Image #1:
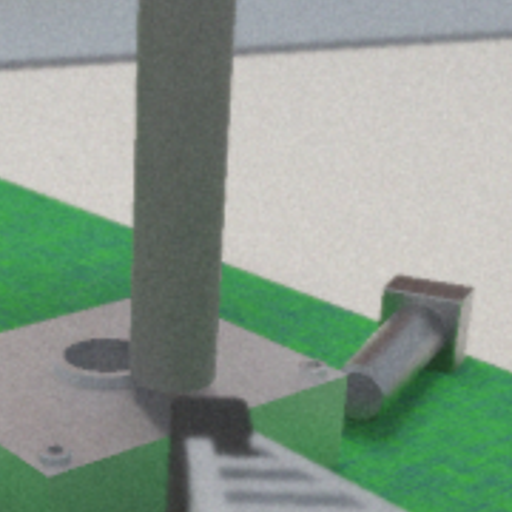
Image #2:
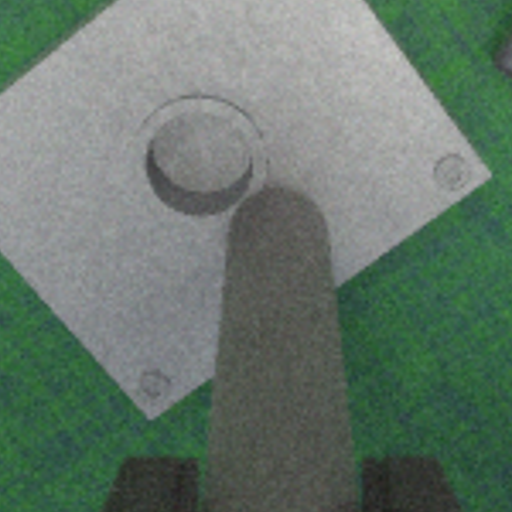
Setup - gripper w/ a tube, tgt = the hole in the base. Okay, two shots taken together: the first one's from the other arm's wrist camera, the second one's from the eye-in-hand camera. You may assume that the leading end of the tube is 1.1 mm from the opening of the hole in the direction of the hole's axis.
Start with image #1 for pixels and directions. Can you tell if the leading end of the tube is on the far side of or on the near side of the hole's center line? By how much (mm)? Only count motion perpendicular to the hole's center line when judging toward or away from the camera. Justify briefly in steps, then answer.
Image #1: tip at x=172, y=374, hole at x=106, y=354
Image #2: tip at x=278, y=236, hole at x=199, y=164
Let g be the gap along the axis, d the offset away from image #1's camera, and s the offset to the right in image #1
s ≈ 14.8 mm
In image #1 it looks -4.3 mm out along the axis: 0.92 g + 0.39 d - 0.01 s = -4.3
In image #2 it looks 10.4 mm out along the axis: 0.27 g - 0.95 d - 0.16 s = 10.4
Solving: g = 1.1 mm, d = -13.1 mm
=> 13.1 mm to the near side
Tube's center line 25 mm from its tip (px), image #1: x=176, y=266
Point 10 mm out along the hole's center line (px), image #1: x=106, y=314
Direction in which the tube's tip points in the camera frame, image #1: [0.02, 0.90, 0.44]
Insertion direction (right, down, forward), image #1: [0.02, 0.90, 0.44]
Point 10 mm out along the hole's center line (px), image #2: x=196, y=179
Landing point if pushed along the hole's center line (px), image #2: x=278, y=234
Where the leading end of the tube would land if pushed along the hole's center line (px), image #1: x=172, y=379
